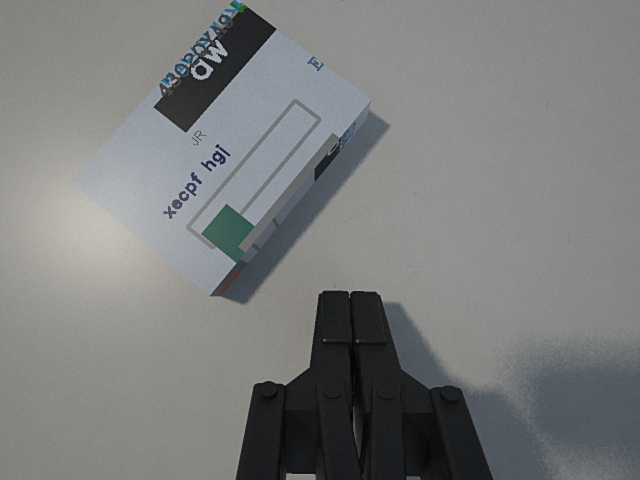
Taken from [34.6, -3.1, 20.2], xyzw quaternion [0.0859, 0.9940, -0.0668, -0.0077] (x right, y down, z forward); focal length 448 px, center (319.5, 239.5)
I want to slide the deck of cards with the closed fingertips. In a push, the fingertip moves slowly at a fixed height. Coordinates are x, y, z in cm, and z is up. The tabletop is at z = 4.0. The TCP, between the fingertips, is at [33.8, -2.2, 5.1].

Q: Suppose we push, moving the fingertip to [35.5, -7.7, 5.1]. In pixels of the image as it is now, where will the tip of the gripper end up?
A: [269, 172]

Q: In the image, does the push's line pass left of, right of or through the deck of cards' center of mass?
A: Right of it

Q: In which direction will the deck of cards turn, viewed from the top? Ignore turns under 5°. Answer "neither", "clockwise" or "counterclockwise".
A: counterclockwise

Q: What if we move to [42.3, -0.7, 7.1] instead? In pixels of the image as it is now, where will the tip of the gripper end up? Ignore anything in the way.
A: [59, 433]
